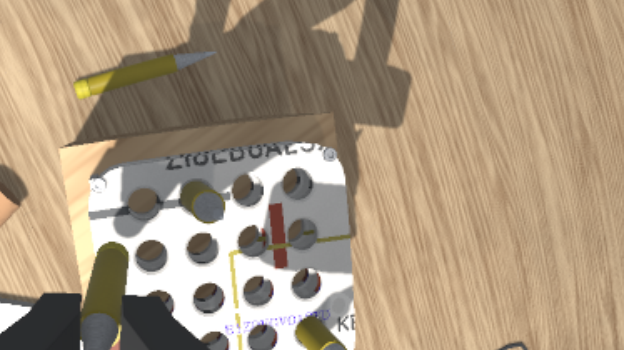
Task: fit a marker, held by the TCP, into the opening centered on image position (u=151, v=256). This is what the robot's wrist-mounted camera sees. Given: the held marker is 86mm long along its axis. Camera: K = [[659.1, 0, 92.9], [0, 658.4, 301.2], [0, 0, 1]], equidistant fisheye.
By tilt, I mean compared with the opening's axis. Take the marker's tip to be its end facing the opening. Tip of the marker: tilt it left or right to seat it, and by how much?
Left by 4°
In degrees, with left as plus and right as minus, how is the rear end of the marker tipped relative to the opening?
+4°
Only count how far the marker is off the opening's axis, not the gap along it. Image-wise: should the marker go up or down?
Down
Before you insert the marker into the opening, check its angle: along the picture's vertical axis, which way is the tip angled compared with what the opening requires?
Up
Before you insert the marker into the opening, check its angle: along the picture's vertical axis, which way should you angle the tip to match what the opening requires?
Down
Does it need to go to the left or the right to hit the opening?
right
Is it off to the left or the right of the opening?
left
